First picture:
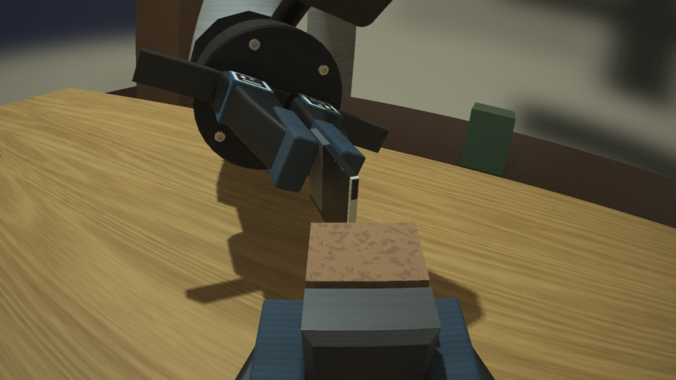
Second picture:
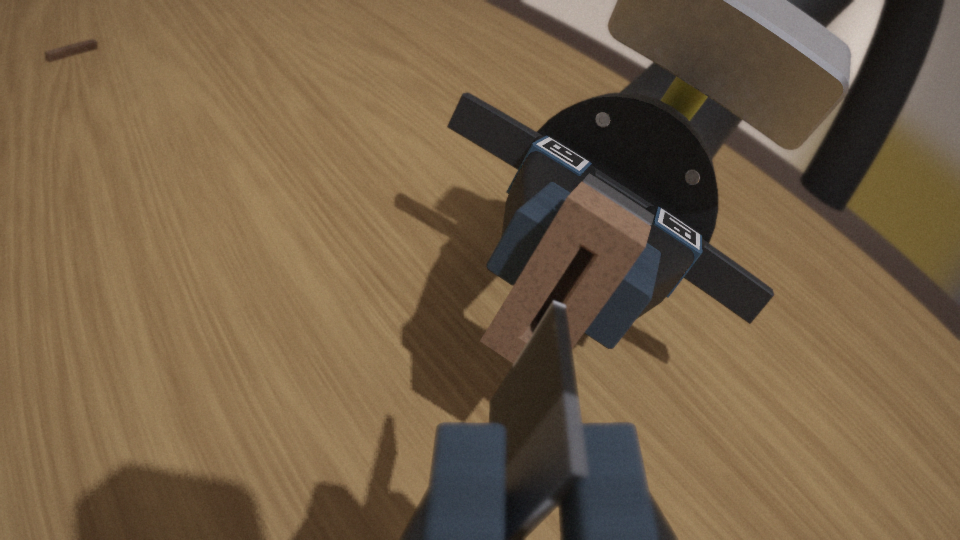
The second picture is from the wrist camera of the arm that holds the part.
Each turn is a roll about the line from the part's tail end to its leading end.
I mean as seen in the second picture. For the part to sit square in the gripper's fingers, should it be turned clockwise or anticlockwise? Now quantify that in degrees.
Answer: Anticlockwise, 24 degrees
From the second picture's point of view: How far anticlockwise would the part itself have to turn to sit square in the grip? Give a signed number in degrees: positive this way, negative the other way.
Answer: 24
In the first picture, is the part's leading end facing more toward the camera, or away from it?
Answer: Toward
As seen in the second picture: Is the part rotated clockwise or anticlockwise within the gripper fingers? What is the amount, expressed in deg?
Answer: Clockwise, 24 degrees
